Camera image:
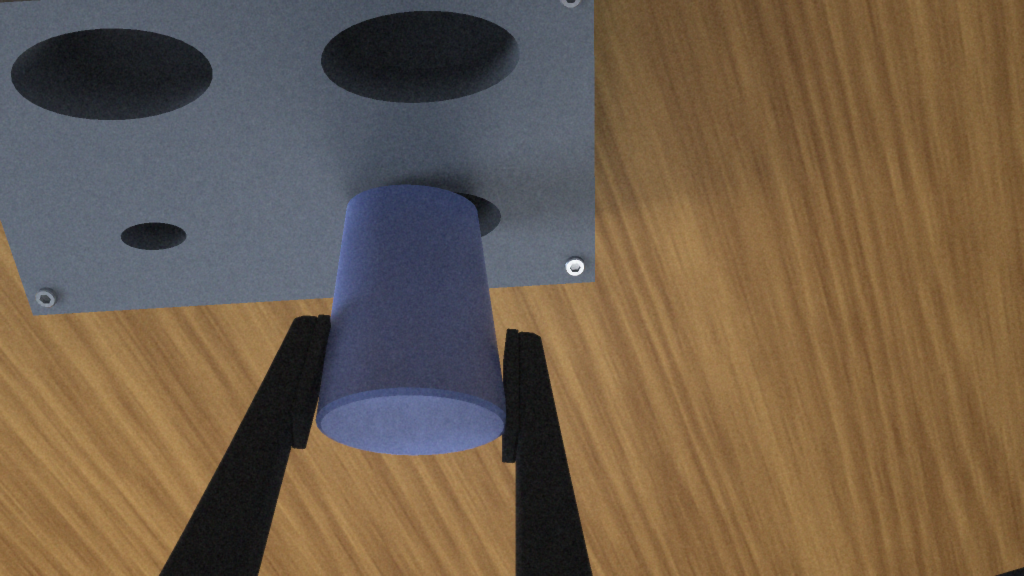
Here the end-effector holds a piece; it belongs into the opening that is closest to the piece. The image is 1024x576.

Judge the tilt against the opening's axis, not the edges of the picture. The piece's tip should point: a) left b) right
b

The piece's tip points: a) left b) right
a

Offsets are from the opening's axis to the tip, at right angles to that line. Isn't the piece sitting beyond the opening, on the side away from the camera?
No

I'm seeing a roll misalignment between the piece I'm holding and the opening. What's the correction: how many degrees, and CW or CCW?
8° CCW

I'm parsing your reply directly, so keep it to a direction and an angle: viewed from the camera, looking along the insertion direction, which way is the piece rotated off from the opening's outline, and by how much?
clockwise 8°

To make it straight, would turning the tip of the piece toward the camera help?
No

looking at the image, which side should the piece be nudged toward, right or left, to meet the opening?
right

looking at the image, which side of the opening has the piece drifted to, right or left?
left
